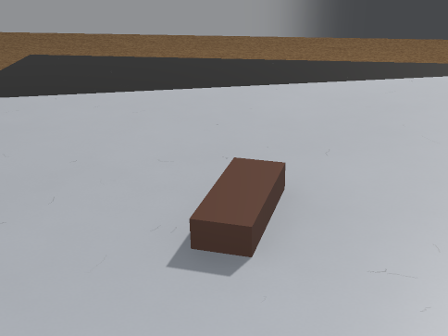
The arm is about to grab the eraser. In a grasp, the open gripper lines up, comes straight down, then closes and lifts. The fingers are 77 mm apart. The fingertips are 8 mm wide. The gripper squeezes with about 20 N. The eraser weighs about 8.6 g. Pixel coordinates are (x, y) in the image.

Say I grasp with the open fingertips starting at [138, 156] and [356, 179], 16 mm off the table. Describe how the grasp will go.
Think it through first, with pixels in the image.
Way in: clear.
Between the pads: nothing. They close 6 mm short of it.
Answer: The fingers miss it, and close on air.
